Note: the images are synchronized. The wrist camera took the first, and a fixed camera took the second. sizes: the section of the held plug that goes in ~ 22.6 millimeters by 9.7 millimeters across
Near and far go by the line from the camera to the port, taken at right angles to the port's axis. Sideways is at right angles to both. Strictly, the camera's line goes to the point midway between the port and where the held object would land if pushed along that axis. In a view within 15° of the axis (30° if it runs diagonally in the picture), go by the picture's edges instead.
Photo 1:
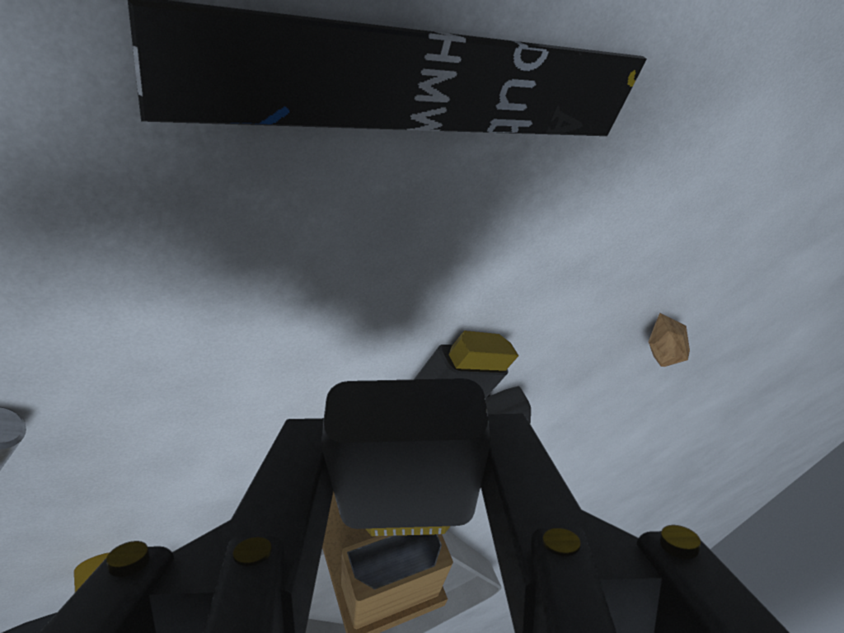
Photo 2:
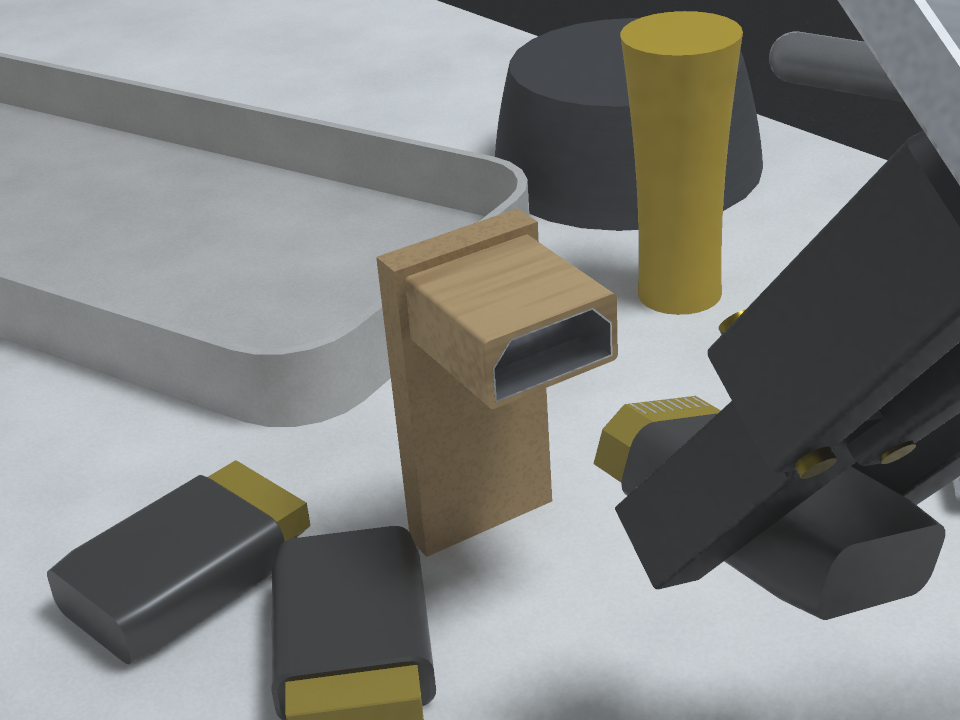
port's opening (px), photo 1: (397, 556)
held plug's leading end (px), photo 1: (407, 513)
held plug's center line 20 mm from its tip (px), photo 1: (407, 475)
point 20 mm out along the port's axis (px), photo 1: (404, 526)
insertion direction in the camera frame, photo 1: [-0.11, 0.67, 0.74]
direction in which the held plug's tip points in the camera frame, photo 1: [-0.01, 0.64, 0.77]
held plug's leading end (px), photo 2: (651, 427)
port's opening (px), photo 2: (553, 351)
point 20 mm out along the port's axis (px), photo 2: (623, 405)
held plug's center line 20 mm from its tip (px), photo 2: (746, 485)
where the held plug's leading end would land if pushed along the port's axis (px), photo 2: (553, 351)
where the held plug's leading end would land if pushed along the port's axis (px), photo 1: (397, 556)
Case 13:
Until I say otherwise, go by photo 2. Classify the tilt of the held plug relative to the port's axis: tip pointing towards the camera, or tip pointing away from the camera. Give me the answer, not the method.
towards
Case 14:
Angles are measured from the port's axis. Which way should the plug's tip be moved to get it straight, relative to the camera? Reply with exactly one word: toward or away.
away
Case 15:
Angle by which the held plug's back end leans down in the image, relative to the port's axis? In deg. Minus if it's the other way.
-4.8
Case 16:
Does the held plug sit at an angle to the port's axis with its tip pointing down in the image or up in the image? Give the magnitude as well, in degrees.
4.8° down
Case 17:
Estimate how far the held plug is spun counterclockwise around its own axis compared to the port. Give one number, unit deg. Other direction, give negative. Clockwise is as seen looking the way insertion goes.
-20.0
